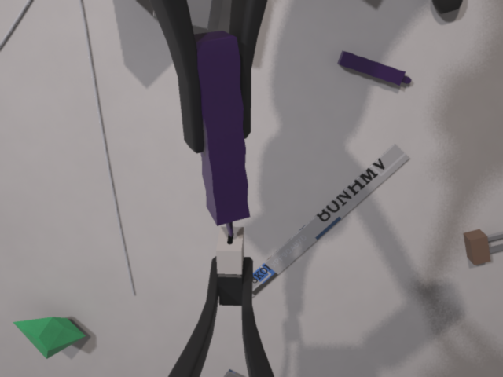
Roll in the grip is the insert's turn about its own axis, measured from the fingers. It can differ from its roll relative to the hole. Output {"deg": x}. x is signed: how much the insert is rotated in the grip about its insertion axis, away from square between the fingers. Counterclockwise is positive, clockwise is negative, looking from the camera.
{"deg": -13}
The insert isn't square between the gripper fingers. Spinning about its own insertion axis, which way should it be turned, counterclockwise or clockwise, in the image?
counterclockwise
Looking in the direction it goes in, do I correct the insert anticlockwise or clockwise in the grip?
anticlockwise
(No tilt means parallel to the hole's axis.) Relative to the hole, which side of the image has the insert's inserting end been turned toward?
Right
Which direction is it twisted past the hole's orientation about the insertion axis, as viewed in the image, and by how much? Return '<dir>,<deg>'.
counterclockwise,24
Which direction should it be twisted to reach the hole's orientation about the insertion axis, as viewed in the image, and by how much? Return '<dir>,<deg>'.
clockwise,24
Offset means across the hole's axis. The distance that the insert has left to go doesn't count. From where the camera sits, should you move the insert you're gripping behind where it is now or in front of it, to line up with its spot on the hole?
Behind
